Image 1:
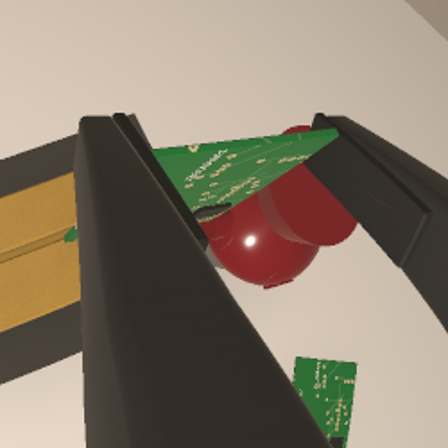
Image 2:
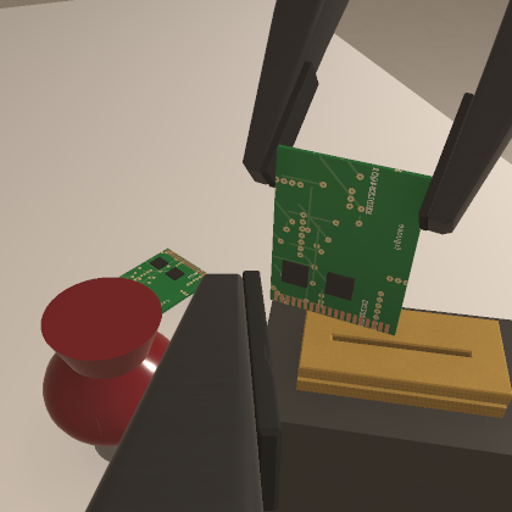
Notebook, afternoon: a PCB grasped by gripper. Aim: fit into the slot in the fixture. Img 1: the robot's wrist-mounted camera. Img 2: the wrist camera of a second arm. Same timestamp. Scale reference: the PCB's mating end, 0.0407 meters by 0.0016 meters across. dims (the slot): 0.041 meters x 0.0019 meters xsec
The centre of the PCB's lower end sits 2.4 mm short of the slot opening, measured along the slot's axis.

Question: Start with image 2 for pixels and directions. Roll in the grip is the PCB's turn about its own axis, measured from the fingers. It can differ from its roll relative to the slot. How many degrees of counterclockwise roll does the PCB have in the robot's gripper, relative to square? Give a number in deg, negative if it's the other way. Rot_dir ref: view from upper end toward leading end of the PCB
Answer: 5
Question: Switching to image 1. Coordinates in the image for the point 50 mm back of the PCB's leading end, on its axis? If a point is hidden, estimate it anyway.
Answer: [239, 153]
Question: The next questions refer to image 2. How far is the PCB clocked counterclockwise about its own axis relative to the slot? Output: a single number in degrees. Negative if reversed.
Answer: -14
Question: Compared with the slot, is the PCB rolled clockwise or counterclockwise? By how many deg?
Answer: clockwise, 14°
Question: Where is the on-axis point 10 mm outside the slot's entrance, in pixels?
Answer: [405, 321]
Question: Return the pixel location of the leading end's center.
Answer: [330, 315]
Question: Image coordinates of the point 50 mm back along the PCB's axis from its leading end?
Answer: [350, 177]
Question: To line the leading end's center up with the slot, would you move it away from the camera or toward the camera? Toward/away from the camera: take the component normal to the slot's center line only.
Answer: toward
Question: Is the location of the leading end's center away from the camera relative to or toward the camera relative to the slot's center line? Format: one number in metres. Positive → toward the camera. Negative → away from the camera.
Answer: -0.004
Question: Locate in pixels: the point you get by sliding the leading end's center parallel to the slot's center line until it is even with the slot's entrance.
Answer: [330, 321]
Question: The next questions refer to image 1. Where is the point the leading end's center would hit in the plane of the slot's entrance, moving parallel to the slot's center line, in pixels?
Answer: [137, 231]
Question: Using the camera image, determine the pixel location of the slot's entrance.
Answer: [52, 237]
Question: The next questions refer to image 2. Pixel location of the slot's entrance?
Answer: [400, 345]
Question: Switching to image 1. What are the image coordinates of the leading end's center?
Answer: [141, 228]
